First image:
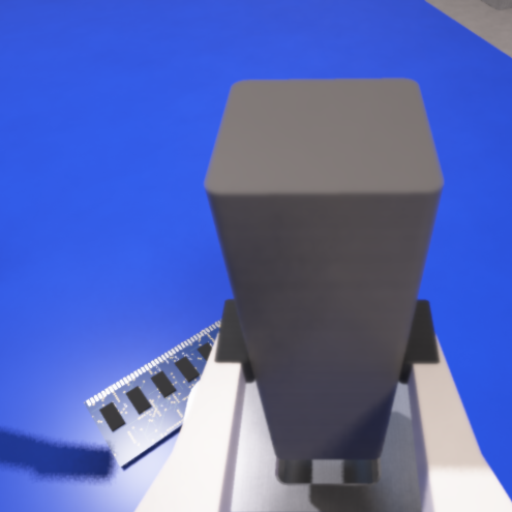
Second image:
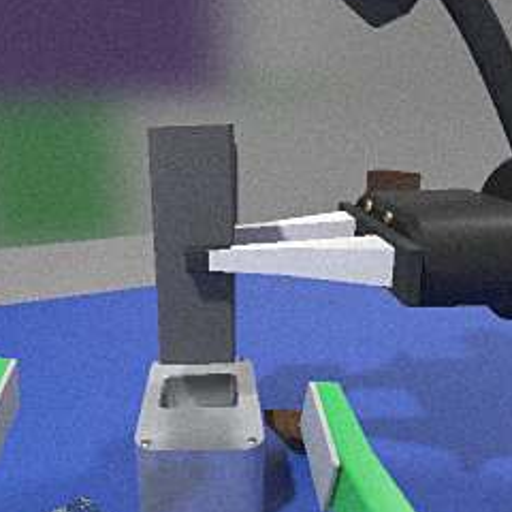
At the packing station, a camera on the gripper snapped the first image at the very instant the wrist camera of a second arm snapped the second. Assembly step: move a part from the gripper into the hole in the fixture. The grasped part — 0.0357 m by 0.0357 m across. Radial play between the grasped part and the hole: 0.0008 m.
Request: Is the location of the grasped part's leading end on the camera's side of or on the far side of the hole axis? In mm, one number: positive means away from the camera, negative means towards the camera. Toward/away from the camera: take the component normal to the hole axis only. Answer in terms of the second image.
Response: 0
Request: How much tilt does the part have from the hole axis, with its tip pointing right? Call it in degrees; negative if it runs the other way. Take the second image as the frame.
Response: 0
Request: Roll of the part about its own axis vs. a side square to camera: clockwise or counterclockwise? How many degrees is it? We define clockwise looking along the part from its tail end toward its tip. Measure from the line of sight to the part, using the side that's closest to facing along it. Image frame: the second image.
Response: clockwise, 2°
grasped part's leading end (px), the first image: [328, 409]
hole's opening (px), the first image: [328, 434]
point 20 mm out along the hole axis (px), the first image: [328, 411]
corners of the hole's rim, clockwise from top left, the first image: [283, 391], [373, 391], [379, 482], [277, 482]
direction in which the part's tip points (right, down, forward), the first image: [0.01, 0.62, 0.78]
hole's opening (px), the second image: [199, 389]
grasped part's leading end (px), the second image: [198, 349]
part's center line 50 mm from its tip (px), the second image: [195, 250]
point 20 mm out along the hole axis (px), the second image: [198, 353]
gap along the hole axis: 22 mm
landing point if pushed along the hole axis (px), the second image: [200, 389]
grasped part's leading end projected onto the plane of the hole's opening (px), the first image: [328, 434]
